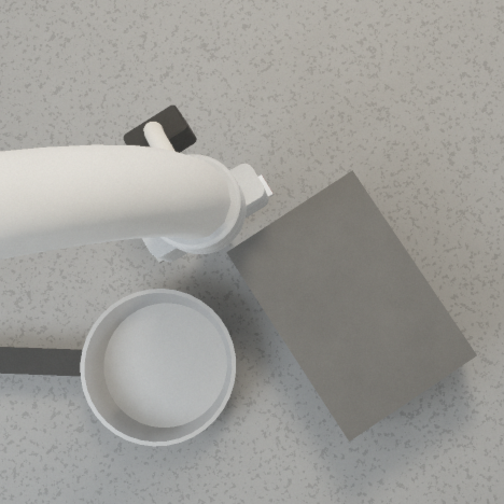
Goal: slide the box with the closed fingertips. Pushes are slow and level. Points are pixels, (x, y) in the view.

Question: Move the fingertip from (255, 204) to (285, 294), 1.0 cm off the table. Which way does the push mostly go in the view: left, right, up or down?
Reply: down

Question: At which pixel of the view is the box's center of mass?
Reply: (349, 304)

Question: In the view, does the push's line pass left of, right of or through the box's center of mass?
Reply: Left of it

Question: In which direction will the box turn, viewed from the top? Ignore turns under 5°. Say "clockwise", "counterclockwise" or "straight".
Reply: counterclockwise
